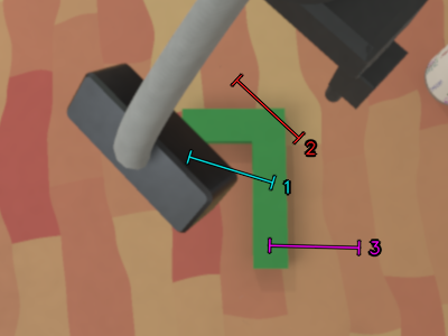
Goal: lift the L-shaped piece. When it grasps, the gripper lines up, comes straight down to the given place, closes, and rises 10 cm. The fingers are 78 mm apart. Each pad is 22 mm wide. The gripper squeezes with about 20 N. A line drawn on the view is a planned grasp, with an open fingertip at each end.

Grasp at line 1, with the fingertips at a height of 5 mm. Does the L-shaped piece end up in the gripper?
No.
